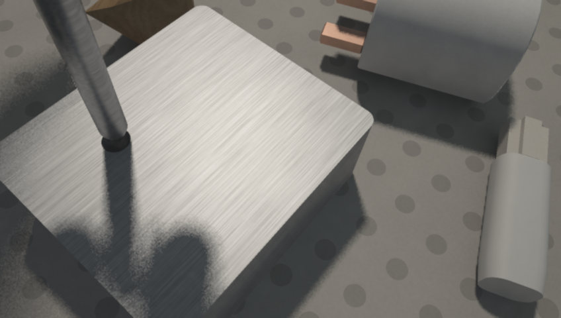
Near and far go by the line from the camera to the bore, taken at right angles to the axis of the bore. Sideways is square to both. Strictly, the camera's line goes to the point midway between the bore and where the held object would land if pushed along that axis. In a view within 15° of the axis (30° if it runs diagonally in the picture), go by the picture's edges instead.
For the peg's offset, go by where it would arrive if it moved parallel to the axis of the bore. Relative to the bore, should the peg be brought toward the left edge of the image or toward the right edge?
It should be brought toward the left edge.
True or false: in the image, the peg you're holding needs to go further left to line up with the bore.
True
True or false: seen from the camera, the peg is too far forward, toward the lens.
False
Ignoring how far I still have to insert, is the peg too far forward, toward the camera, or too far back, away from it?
It's too far back.
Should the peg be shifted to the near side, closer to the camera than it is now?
Yes
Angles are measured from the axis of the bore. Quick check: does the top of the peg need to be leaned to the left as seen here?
Yes.
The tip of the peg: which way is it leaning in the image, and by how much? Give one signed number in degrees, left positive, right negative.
2°
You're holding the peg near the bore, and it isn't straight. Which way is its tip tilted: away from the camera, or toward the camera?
away
